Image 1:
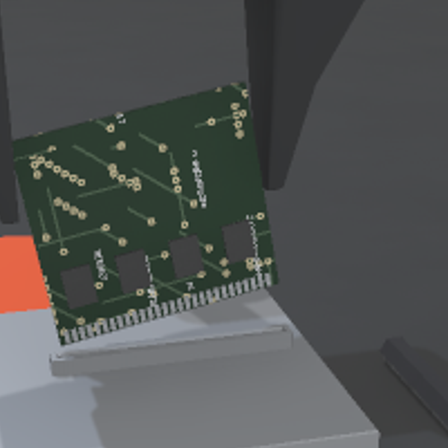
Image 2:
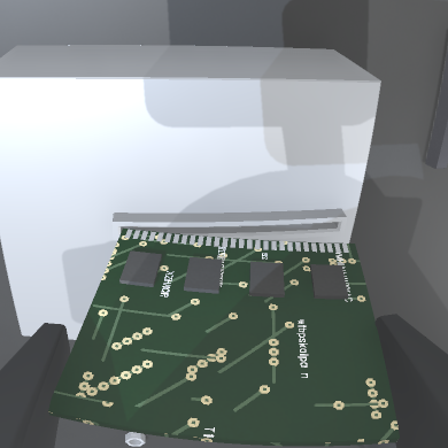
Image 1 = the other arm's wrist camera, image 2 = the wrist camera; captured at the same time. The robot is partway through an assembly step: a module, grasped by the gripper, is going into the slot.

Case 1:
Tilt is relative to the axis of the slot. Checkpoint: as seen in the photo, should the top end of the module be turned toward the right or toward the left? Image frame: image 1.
right

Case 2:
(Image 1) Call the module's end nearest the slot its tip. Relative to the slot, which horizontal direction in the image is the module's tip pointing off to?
Right

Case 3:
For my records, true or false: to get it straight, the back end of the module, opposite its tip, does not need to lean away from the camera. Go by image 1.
False

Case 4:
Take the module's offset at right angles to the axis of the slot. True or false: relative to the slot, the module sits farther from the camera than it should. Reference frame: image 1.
True

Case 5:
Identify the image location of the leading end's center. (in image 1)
(171, 313)

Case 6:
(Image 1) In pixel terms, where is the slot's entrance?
(172, 341)

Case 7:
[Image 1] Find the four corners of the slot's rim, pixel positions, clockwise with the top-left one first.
(60, 353), (279, 327), (281, 330), (61, 356)

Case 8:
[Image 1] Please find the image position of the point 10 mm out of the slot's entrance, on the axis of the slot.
(172, 306)

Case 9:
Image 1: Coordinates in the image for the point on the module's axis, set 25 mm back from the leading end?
(152, 226)

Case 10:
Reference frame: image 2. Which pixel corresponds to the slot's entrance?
(233, 231)

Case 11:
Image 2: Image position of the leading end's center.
(239, 240)

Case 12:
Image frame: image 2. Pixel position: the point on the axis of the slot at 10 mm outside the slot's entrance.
(239, 254)

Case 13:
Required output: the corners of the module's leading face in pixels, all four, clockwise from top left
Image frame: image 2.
(126, 228), (351, 242), (350, 247), (126, 233)

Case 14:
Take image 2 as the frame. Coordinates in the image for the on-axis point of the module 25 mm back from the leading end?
(234, 312)

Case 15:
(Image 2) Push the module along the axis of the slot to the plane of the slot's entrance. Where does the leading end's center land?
(235, 224)

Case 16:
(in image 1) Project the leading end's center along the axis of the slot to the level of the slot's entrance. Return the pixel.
(171, 338)
